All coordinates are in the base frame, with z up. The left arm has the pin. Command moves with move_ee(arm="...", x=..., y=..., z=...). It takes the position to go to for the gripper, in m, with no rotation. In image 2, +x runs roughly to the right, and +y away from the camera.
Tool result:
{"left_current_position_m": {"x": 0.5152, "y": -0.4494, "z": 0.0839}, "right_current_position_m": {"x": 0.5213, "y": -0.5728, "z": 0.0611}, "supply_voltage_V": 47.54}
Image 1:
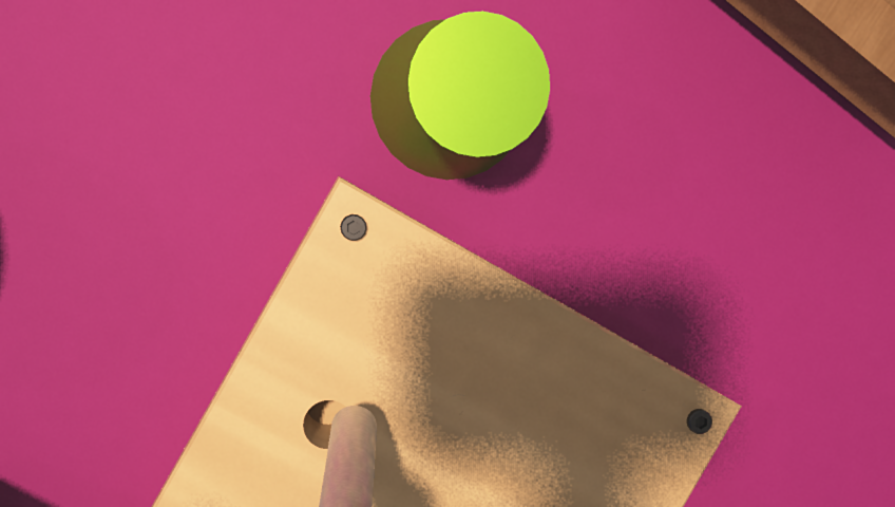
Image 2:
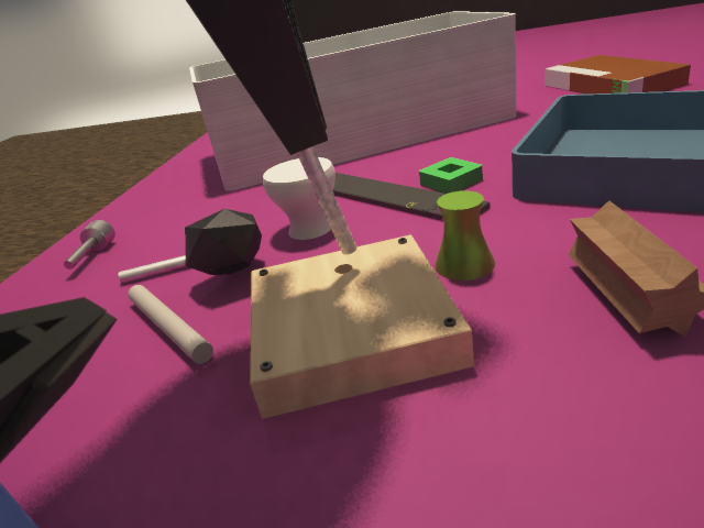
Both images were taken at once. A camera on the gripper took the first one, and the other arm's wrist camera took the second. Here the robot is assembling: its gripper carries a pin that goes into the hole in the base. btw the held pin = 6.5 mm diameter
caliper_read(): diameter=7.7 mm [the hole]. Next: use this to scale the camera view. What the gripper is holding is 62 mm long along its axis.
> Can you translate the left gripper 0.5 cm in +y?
move_ee(arm="left", x=0.5152, y=-0.4444, z=0.0839)
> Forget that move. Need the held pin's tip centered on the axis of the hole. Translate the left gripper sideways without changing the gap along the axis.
move_ee(arm="left", x=0.5111, y=-0.4480, z=0.0839)
